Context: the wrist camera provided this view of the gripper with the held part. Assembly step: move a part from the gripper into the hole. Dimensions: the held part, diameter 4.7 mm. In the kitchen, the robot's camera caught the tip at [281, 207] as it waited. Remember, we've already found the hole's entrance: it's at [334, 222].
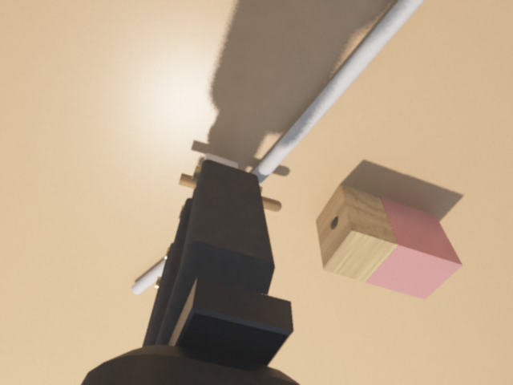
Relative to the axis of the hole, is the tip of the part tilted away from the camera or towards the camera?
towards
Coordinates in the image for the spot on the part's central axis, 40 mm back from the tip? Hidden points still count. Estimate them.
[184, 180]
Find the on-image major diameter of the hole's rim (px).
15 px
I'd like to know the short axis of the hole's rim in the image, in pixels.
7 px
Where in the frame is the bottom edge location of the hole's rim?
[332, 229]
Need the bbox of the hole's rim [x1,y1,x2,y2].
[330, 215, 338, 229]
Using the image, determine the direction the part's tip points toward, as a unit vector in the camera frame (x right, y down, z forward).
[0.95, 0.27, 0.17]
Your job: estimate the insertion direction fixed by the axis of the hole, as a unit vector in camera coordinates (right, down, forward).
[0.93, 0.30, 0.21]
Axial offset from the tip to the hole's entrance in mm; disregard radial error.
23.7 mm
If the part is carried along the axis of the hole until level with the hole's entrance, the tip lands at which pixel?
[333, 223]
